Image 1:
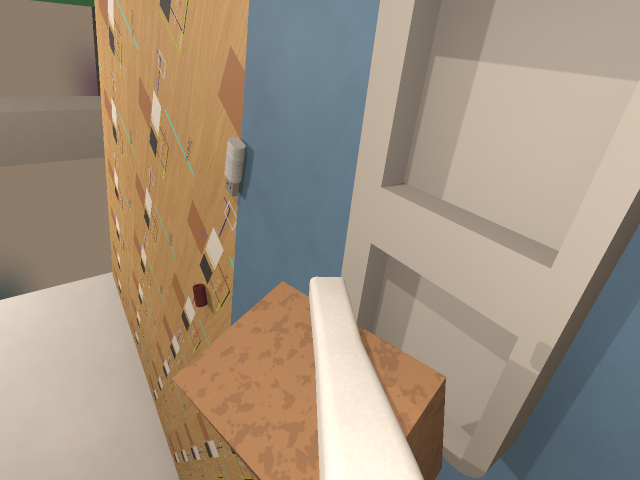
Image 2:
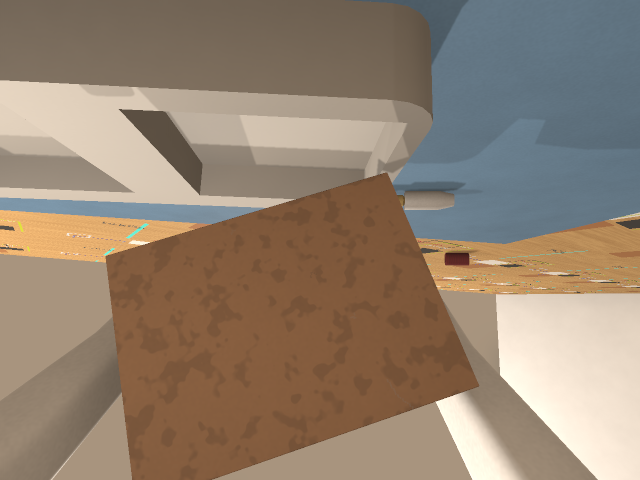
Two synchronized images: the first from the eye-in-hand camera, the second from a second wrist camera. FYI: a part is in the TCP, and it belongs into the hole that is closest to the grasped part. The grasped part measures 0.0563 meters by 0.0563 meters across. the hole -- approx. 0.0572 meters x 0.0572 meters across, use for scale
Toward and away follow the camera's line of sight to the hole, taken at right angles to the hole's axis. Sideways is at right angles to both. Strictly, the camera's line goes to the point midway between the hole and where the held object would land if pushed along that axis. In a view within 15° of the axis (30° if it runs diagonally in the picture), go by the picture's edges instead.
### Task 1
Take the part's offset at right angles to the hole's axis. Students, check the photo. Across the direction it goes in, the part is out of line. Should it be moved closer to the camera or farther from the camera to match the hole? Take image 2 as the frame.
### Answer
Closer
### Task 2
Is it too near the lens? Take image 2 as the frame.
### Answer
No
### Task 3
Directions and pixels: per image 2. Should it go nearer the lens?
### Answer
Yes
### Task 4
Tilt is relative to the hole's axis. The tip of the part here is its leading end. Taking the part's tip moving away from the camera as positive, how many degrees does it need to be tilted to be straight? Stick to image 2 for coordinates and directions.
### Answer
-13°
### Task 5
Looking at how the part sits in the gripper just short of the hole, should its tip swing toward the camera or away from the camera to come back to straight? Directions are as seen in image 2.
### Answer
Its tip should swing 13° toward the camera.
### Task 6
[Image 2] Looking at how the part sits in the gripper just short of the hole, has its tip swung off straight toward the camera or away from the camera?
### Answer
Its tip has swung 13° away from the camera.
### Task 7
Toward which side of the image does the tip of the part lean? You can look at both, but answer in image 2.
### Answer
Left
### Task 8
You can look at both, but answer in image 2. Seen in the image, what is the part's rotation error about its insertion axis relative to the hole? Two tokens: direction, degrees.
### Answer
anticlockwise 3
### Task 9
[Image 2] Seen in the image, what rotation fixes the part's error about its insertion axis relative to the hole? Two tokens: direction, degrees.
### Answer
clockwise 3
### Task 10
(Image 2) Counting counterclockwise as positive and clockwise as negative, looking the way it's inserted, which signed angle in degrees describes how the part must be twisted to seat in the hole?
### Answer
-3°
